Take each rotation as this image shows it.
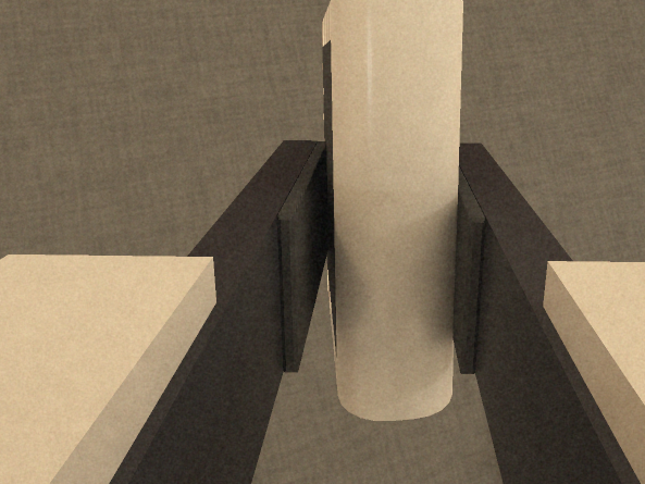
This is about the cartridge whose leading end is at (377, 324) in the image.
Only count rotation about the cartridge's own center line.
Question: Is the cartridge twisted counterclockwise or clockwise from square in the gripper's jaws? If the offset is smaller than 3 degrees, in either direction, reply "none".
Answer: Counterclockwise
